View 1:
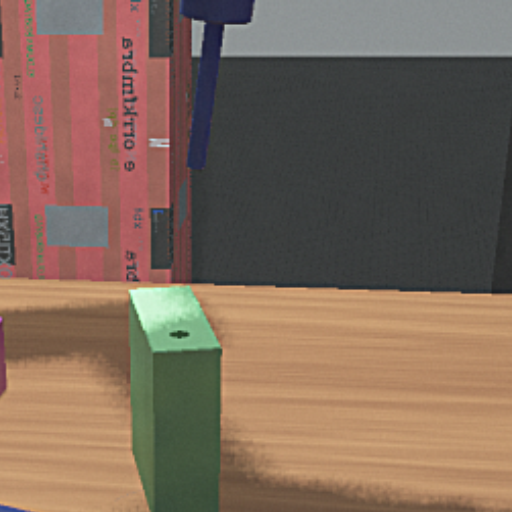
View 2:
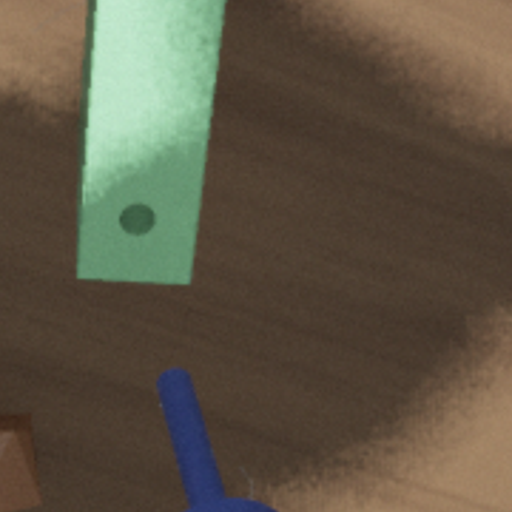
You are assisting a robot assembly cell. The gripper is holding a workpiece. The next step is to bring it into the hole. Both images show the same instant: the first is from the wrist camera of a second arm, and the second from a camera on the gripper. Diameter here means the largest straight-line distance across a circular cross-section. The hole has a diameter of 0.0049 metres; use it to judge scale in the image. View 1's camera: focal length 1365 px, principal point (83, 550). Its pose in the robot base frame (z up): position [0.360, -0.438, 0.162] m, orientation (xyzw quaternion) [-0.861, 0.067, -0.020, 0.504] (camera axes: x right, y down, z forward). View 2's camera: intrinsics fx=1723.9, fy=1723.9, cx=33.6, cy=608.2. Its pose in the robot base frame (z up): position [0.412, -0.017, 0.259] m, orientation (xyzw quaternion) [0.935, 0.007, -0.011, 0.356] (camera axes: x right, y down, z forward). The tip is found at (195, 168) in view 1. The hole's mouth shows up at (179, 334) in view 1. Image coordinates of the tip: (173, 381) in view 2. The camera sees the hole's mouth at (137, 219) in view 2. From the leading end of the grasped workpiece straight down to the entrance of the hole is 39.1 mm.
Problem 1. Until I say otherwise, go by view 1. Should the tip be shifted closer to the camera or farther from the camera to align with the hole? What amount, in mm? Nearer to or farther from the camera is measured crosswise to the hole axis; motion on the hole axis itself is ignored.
closer, 0.6 mm
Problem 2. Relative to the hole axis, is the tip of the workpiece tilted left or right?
left
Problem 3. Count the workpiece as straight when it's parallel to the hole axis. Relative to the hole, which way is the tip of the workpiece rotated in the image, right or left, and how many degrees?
Left, 7 degrees
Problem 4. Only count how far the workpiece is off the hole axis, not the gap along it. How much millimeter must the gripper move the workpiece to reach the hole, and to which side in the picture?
3.5 mm to the left
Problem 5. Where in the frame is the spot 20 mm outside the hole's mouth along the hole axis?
(179, 252)
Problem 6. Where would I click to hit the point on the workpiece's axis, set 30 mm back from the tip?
(214, 26)
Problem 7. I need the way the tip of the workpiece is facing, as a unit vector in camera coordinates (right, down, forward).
[-0.09, 0.87, 0.49]
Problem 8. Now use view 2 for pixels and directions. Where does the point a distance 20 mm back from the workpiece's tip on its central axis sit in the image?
(202, 484)
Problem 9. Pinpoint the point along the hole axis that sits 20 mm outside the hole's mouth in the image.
(140, 296)
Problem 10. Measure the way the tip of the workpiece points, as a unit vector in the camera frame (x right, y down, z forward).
[-0.10, -0.67, 0.73]
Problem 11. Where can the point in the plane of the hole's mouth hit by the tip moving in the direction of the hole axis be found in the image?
(163, 220)
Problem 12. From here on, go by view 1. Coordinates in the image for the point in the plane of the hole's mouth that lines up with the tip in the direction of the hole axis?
(194, 333)
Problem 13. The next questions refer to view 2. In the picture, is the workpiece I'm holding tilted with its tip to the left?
Yes
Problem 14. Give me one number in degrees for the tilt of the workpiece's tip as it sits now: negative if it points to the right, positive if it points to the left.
+7°
